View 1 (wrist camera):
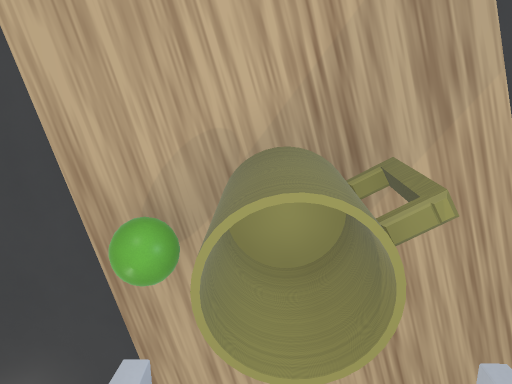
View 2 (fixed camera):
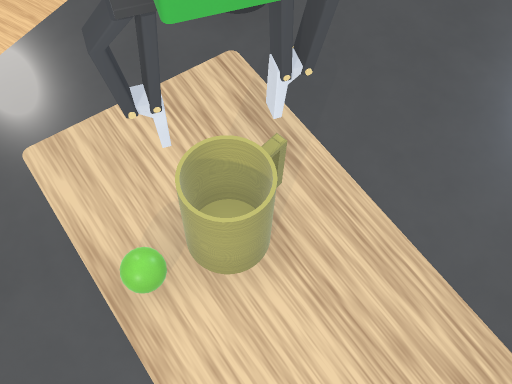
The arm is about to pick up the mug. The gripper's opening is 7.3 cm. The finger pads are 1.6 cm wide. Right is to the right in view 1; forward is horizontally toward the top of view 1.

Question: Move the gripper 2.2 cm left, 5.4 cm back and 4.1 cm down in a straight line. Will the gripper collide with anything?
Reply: No.
